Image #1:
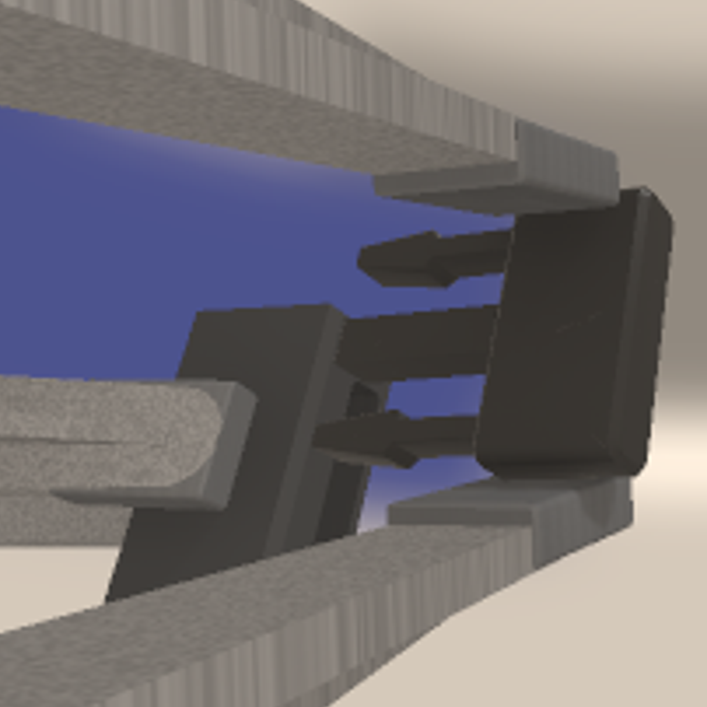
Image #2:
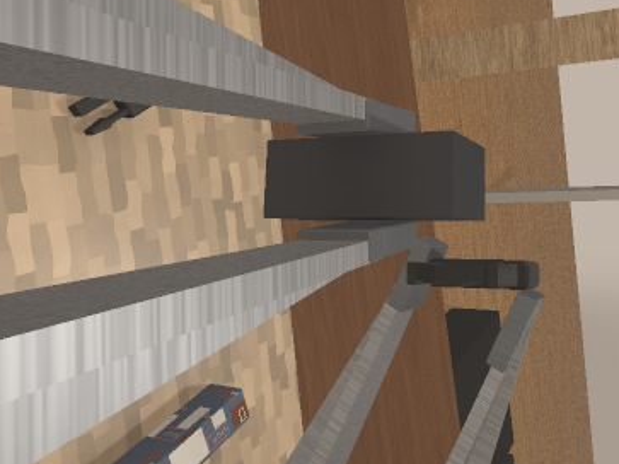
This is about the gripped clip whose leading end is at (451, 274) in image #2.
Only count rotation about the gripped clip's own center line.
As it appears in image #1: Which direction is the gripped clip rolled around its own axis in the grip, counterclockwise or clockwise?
clockwise

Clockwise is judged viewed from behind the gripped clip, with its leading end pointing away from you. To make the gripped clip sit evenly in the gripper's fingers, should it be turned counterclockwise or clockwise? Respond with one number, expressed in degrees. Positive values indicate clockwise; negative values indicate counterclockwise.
-25

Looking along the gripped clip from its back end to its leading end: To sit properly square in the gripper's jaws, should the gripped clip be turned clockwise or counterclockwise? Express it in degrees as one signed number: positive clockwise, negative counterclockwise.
-25

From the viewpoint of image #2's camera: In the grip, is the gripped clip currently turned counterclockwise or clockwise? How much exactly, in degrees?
counterclockwise, 25 degrees
